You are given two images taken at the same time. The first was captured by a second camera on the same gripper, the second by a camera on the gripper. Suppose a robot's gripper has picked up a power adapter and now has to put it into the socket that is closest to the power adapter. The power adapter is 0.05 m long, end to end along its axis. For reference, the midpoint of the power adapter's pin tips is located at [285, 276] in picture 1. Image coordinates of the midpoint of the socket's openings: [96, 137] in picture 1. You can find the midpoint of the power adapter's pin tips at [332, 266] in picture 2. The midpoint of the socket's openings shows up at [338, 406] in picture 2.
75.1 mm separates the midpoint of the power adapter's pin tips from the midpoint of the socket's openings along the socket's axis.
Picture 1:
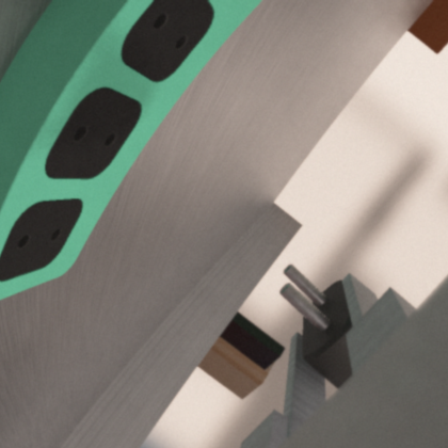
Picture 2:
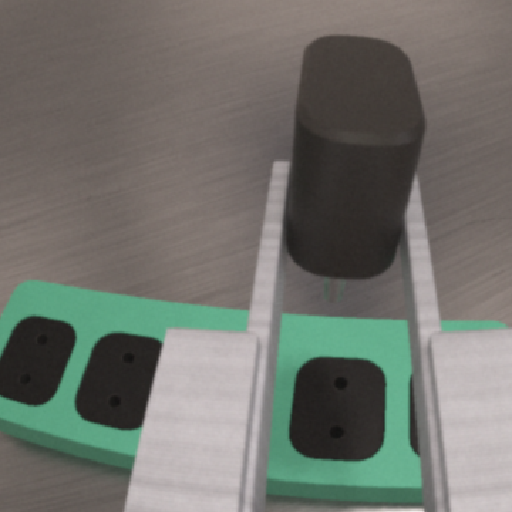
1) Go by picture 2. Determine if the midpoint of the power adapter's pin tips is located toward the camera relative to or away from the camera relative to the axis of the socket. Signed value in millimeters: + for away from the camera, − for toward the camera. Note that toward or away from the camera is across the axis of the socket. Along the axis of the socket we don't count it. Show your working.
Picture 2: tip at [332, 266], socket at [338, 406]
Picture 1: tip at [285, 276], socket at [96, 137]
Let g be the gap along the axis, d the offset away from picture 2's camera, and s the offset to the right in picture 2
s ≈ -0.2 mm
In picture 2 it looks 33.4 mm out along the axis: 0.38 g + 0.92 d = 33.4
In picture 1 it looks 67.7 mm out along the axis: 0.87 g + 0.47 d + 0.16 s = 67.7
Solving: g = 75.0 mm, d = 5.3 mm
Final answer: +5.3
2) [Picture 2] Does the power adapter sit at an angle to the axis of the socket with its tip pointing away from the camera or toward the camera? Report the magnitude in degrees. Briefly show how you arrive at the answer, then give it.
Tip at [332, 266]
50 mm back along its center line: [360, 78]
If it were straight, that would be at [327, 90]
The difference has a component of 14.5 px away from the camera
At about 3.08 px/mm, that's 14.5 / 3.08 = 4.7 mm
Its rear end leans asin(4.7 / 50) = 5° that way, so its tip points toward the camera
Final answer: toward, 5°
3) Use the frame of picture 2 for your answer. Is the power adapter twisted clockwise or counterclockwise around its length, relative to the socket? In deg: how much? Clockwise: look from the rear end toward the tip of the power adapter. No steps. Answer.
counterclockwise, 4°
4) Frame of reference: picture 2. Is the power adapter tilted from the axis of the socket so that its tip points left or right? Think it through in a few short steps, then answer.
Tip at [332, 266]
50 mm back along its center line: [360, 78]
If it were straight, that would be at [327, 90]
The difference has a component of 33.6 px right
At about 5.57 px/mm, that's 33.6 / 5.57 = 6.0 mm
Its rear end leans asin(6.0 / 50) = 7° that way, so its tip points left
Final answer: left
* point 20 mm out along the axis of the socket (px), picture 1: [140, 171]
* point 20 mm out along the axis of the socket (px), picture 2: [337, 383]
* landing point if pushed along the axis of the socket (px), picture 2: [337, 393]
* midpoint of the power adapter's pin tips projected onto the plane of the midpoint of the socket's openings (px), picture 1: [105, 137]
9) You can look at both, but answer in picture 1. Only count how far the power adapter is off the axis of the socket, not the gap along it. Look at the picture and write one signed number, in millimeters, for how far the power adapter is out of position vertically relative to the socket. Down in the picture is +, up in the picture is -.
-1.8 mm
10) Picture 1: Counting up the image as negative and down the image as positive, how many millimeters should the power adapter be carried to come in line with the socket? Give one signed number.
+1.8 mm
